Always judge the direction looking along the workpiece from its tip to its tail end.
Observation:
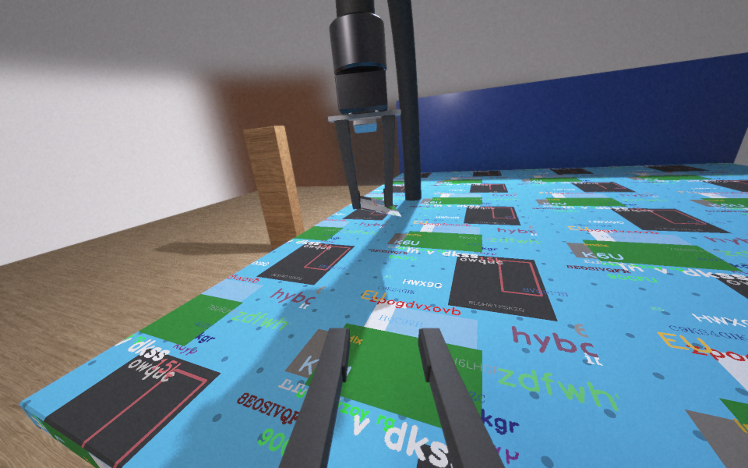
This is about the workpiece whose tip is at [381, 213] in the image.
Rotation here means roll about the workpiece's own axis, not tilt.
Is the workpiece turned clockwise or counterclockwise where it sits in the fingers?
Clockwise
